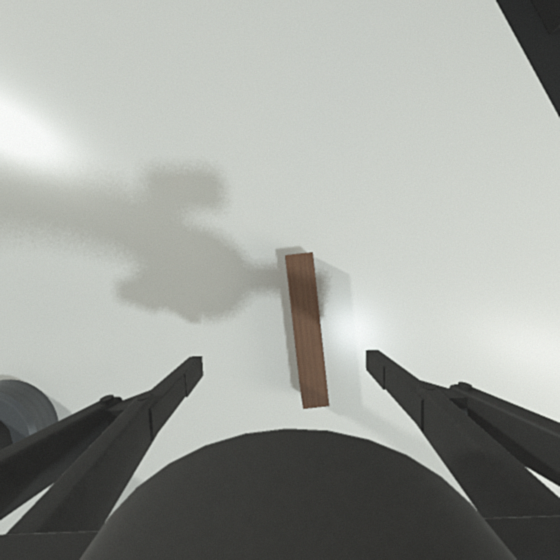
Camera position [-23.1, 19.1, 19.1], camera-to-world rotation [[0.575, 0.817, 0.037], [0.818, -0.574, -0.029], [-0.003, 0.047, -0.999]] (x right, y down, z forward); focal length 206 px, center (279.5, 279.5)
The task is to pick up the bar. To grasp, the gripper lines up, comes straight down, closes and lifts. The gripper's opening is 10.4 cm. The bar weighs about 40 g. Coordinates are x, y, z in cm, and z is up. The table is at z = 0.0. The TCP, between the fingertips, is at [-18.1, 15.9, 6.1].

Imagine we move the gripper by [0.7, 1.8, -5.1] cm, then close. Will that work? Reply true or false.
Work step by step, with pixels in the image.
Open fingertips: [246, 334] and [363, 329]
Their height above the table: 1.0 cm
Way in: clear.
The fingers overlap it by 1.3 cm from their tips.
Width at the pads: 2.2 cm
Once gripped, the pads press on it head-on.
Weight: about 40 g
Center of mass: [306, 328], 0.4 cm horizontally from the middle of where it's gripped
The pads can hold that.
Answer: true

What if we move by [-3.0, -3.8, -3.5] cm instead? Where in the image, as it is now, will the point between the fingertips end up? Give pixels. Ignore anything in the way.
[223, 339]

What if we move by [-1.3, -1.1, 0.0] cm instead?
[258, 356]
